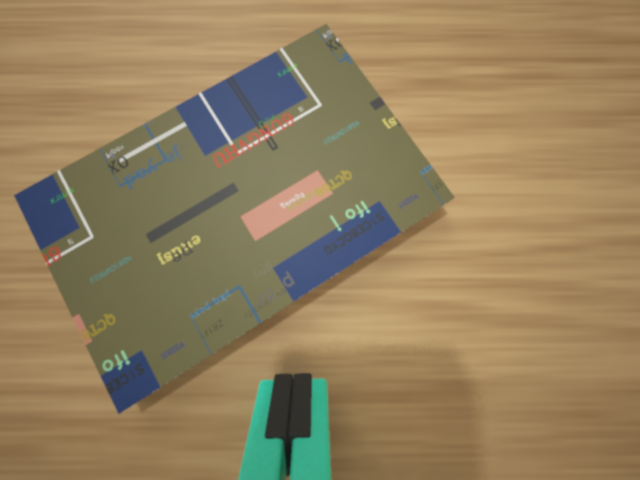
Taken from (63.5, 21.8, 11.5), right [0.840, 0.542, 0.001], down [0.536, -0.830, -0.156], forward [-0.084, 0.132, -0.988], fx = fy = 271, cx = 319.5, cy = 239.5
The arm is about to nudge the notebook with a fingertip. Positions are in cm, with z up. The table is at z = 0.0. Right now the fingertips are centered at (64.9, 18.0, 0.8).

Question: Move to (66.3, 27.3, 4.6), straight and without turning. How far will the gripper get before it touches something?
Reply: All the way

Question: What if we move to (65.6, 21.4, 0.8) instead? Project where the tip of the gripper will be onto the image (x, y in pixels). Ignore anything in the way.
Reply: (358, 321)

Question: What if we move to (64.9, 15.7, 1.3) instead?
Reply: (254, 461)
